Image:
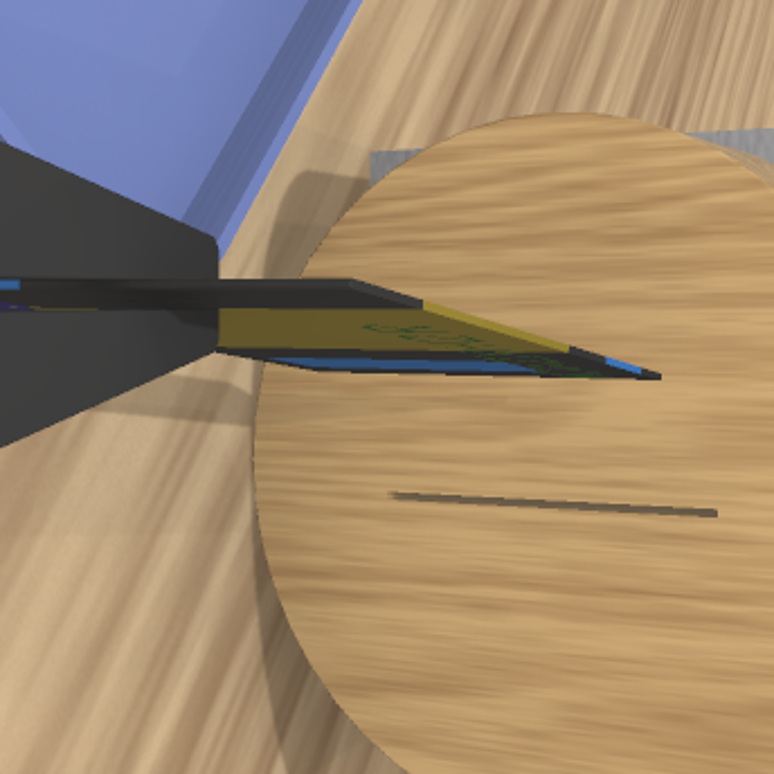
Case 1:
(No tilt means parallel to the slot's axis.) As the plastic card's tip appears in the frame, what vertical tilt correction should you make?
Tip tilted up
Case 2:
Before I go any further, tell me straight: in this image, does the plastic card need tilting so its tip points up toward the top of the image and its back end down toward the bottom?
Yes
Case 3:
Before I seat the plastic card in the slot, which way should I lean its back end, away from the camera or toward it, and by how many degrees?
Away from the camera, by 4 degrees.
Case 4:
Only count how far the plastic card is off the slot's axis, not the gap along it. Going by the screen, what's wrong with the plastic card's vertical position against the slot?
It's high
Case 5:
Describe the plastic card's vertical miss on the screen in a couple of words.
Too far up
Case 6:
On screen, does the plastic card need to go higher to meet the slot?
No
